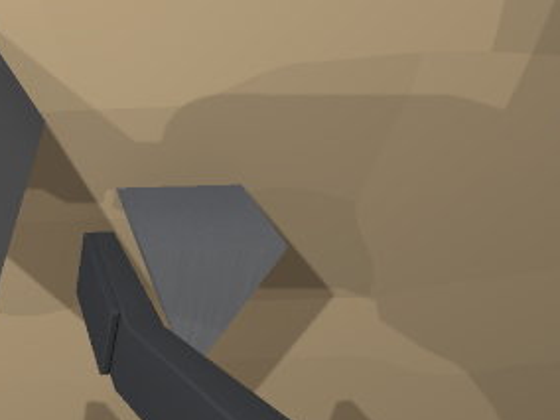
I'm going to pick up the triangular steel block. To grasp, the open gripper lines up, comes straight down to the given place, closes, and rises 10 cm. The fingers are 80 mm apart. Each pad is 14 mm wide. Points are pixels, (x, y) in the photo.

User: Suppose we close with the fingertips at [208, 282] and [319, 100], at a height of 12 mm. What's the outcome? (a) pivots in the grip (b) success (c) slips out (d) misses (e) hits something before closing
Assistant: e
